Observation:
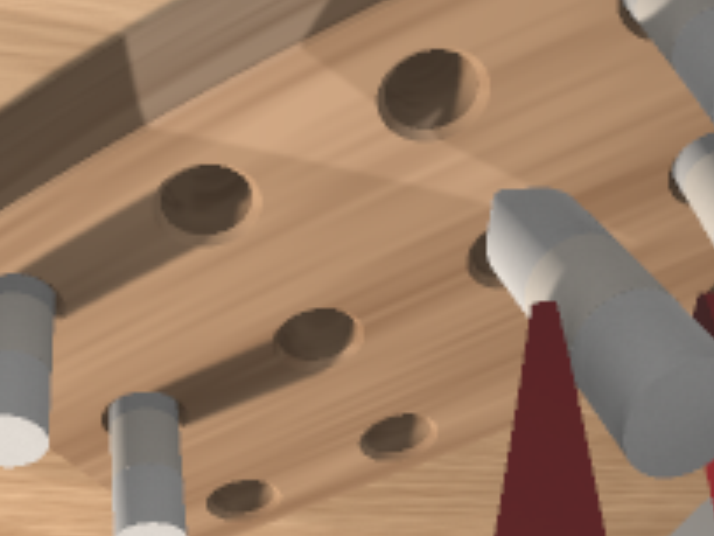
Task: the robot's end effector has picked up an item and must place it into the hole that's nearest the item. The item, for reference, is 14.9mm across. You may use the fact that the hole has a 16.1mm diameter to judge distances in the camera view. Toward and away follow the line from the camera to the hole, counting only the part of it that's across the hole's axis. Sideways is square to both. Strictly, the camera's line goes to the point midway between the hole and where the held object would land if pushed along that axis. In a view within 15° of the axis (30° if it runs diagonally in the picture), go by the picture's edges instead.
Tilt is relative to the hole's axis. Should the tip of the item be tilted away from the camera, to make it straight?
No
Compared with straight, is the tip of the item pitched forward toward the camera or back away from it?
The tip is pitched back away from the camera.
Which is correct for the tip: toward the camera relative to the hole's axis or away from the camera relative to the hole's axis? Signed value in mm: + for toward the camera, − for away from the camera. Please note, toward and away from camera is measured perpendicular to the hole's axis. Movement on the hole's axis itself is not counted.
-3.9
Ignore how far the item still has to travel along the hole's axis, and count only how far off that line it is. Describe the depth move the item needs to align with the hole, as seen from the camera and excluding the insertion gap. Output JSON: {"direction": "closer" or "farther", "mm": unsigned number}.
{"direction": "closer", "mm": 3.9}
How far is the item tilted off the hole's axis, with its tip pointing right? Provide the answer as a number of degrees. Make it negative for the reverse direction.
-9
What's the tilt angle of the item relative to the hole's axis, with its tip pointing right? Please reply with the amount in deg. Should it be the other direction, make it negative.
-9
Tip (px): (504, 200)
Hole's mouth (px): (434, 95)
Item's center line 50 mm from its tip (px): (662, 386)
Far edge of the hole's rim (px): (449, 129)
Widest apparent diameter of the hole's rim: 97 px
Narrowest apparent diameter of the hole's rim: 77 px
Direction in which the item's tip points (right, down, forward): [-0.18, -0.57, 0.80]
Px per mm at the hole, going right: 6.1
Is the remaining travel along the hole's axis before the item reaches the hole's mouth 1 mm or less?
No
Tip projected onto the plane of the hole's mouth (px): (461, 104)
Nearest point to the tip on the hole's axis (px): (474, 191)
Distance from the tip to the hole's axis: 5.3 mm
